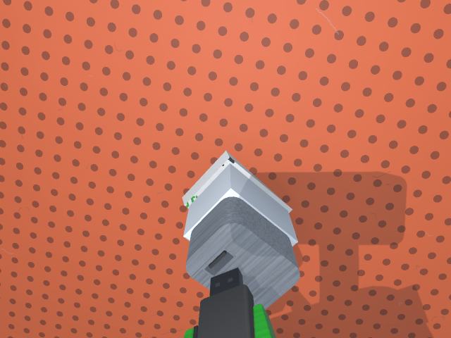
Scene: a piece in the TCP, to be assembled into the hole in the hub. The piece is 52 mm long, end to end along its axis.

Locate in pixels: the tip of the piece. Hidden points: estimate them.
[226, 276]
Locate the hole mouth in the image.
[219, 263]
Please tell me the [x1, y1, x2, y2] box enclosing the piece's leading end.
[210, 266, 242, 285]
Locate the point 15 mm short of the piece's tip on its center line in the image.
[226, 304]
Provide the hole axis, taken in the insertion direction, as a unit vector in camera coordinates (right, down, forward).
[0.00, -0.39, 0.92]
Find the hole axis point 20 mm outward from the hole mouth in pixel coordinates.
[218, 298]
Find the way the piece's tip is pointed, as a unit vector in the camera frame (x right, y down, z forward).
[0.00, -0.39, 0.92]
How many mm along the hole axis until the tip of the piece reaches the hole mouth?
5.1 mm
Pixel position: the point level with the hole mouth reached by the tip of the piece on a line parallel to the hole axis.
[226, 268]
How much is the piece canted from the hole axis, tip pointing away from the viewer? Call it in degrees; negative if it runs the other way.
0
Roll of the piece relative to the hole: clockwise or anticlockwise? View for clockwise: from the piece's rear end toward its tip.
Clockwise
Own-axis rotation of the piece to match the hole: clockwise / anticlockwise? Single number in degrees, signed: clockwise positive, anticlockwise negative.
-23
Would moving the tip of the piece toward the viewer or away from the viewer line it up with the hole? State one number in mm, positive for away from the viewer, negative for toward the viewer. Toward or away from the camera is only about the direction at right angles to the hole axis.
-2.5
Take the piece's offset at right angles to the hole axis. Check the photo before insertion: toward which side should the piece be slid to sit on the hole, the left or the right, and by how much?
The left, 3.0 mm
